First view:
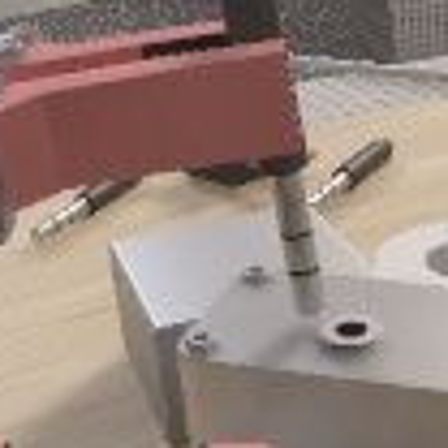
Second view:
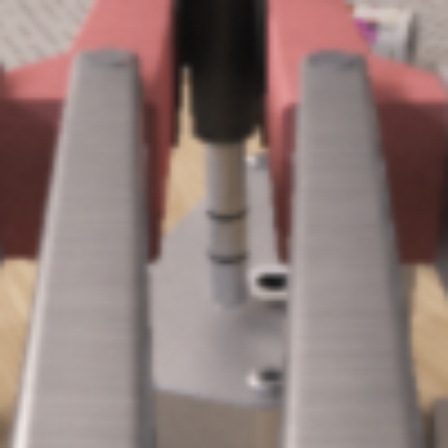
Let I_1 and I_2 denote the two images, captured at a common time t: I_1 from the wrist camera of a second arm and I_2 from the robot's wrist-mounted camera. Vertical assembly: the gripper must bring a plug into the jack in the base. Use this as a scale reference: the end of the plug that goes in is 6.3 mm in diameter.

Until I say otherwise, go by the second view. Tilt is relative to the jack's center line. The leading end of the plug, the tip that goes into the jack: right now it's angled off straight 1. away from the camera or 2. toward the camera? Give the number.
1
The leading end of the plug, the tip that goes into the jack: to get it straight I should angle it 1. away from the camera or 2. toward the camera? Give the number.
2
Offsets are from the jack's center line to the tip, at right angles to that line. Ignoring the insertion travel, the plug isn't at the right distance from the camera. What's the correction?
Move it farther from the camera.
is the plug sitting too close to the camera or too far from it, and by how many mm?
too close to the camera, 7 mm
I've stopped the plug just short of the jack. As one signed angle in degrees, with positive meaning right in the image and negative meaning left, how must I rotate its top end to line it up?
2°
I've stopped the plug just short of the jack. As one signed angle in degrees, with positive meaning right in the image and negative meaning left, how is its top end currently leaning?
-2°
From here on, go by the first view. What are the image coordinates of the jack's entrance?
[351, 329]
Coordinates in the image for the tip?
[311, 311]
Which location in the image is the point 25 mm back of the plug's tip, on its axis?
[288, 191]
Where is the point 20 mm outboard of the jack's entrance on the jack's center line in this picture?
[346, 231]
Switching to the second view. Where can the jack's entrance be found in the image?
[275, 281]
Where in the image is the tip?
[229, 300]
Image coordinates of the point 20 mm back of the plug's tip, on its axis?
[226, 190]
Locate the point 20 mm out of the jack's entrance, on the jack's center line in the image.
[278, 169]
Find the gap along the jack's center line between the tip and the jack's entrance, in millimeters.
0
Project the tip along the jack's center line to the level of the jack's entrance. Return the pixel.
[229, 302]
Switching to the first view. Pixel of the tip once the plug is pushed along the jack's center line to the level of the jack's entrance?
[311, 313]
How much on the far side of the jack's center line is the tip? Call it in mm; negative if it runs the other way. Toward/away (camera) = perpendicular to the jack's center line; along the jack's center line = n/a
7
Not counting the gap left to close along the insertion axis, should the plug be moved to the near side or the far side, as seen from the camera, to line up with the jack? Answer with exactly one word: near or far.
near
